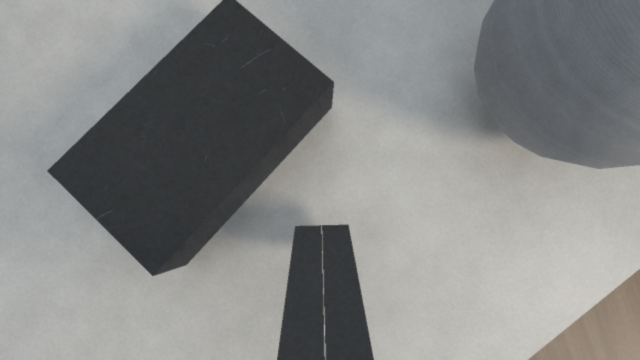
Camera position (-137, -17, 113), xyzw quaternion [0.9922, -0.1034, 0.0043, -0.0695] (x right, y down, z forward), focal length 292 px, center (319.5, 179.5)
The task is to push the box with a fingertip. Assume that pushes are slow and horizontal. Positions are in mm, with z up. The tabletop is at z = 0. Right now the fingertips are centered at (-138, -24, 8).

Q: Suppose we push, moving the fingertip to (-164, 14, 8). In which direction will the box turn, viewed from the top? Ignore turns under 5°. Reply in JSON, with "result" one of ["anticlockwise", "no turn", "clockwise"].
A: {"result": "no turn"}
